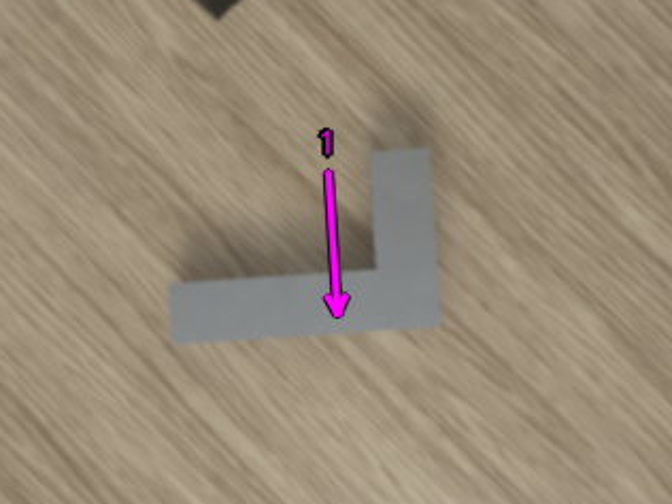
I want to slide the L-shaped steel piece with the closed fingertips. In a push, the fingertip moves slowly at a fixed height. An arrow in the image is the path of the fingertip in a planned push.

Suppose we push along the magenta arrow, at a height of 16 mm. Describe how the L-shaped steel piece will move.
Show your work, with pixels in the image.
The push goes from (328, 172) to (337, 313).
In the image, it goes mostly down.
The center of mass is at (335, 275).
The push's line passes through the center of mass.
Pushing down, through the center of mass, slides it with almost no turn.
Answer: It slides along with almost no turn.
